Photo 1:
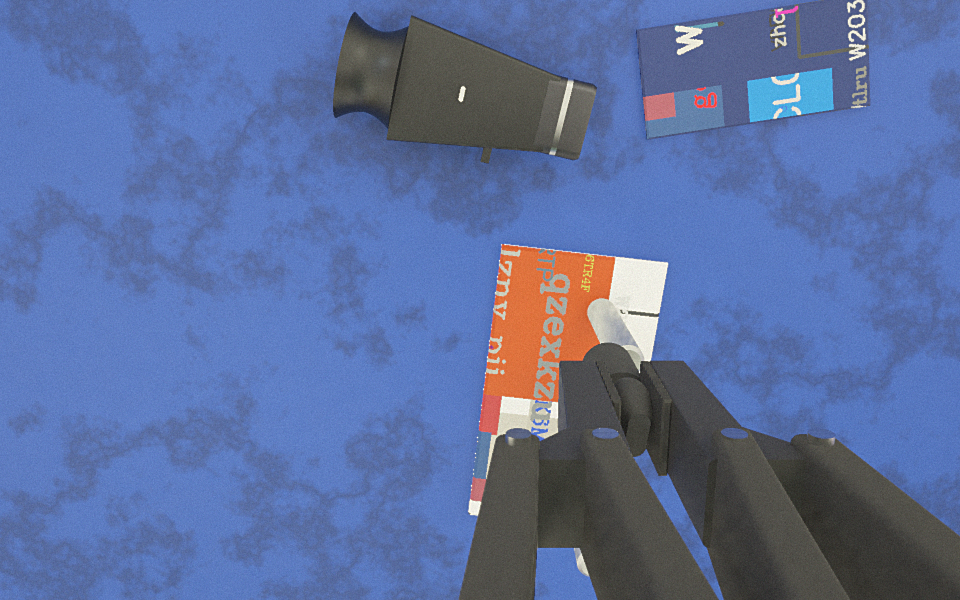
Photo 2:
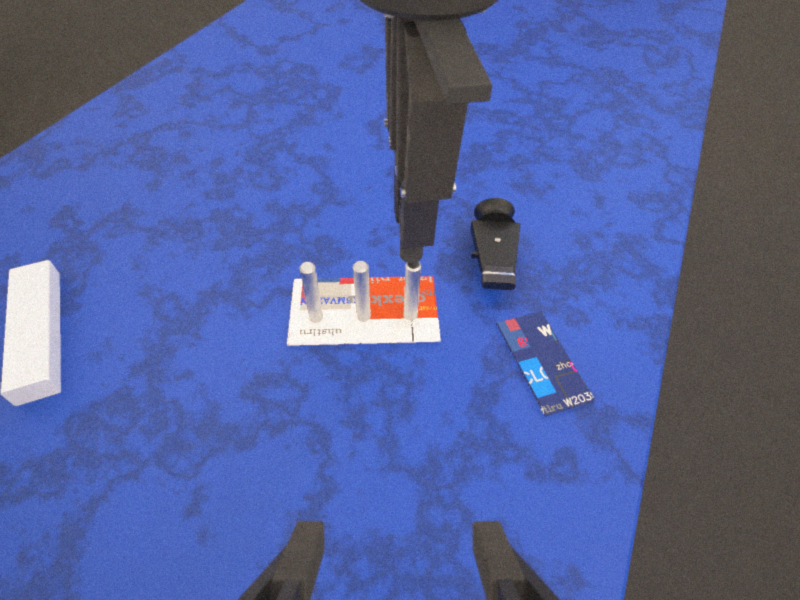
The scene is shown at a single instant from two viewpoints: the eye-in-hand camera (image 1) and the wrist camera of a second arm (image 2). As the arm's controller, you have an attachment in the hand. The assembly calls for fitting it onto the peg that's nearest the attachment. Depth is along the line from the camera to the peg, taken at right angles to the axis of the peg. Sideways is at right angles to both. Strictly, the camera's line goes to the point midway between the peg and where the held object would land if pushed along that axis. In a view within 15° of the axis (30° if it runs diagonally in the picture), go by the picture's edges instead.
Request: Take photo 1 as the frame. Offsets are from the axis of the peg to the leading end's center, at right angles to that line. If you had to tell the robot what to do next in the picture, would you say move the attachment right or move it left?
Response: I'd say move it right.
